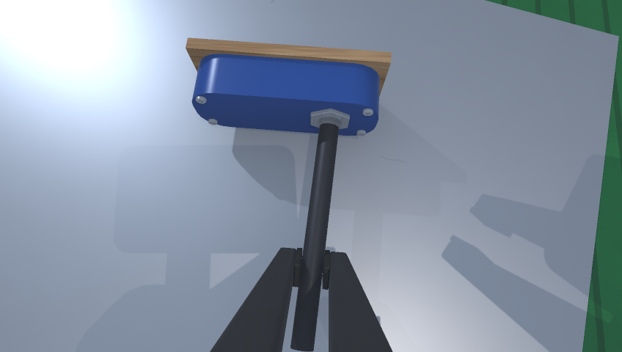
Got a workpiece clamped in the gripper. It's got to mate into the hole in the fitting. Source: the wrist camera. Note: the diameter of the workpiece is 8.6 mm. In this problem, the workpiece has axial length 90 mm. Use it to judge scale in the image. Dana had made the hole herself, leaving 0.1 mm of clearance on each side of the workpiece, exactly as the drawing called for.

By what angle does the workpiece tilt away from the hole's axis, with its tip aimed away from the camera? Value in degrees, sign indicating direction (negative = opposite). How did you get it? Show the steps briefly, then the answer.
If it were straight, the workpiece would be seen about 65° from end-on
It's seen about 64° from end-on
Its tail end leans 65 - 64 = 1° nearer to the camera, so its tip points further from the camera
Answer: 1

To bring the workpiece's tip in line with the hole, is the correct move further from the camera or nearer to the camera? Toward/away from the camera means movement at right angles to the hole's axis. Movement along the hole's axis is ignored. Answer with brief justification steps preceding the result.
Tip at [329, 127], hole at [329, 122]
Gap along the axis ≈ 1.6 mm
Pushed straight in, it lands at [329, 124]
Its miss has a component of 2.1 px further from the camera
Scale that way ≈ 1.01 px/mm
Offset = 2.1 / 1.01 = 2.1 mm
Answer: nearer

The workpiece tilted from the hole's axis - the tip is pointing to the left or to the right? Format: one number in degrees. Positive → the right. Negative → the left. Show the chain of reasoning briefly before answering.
Tip at [329, 127]
50 mm back along its center line: [315, 241]
If it were straight, that would be at [320, 242]
The difference has a component of 5.7 px to the left
At about 2.52 px/mm, that's 5.7 / 2.52 = 2.3 mm
Its tail end leans asin(2.3 / 50) = 3° that way, so its tip points to the right
Answer: 3

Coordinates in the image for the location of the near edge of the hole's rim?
[329, 117]

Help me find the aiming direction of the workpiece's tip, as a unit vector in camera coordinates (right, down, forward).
[0.13, -0.94, 0.31]
